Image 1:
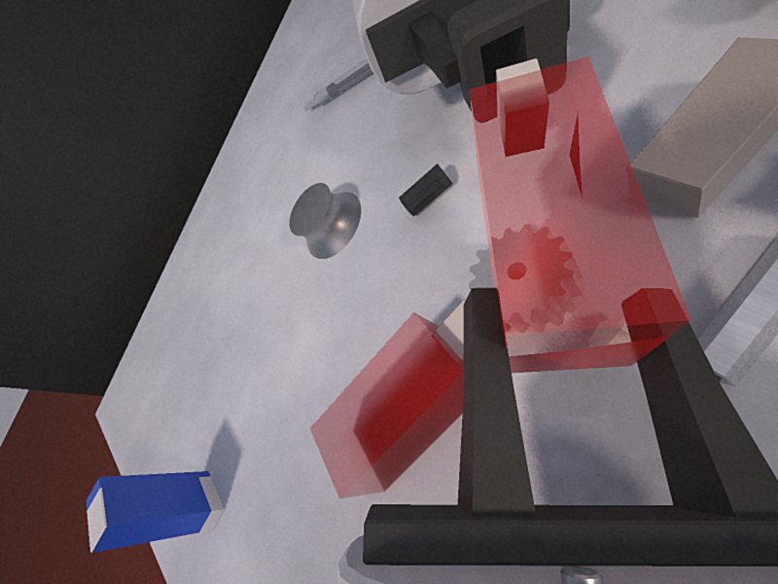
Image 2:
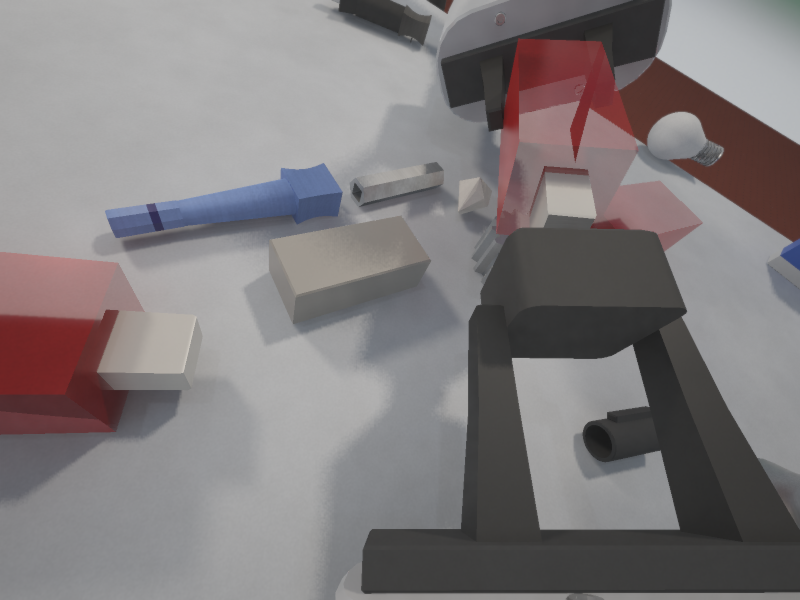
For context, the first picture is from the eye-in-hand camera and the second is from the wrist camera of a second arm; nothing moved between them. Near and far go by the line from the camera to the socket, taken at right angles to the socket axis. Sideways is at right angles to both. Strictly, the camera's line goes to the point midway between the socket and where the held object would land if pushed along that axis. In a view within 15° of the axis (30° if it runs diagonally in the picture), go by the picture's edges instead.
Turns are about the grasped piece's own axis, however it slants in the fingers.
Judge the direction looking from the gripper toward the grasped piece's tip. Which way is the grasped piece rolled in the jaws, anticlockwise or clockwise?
anticlockwise
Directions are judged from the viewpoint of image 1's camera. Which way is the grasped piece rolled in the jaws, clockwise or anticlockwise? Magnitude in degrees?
anticlockwise, 17 deg
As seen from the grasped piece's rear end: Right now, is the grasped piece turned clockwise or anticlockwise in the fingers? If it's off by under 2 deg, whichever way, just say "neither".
anticlockwise
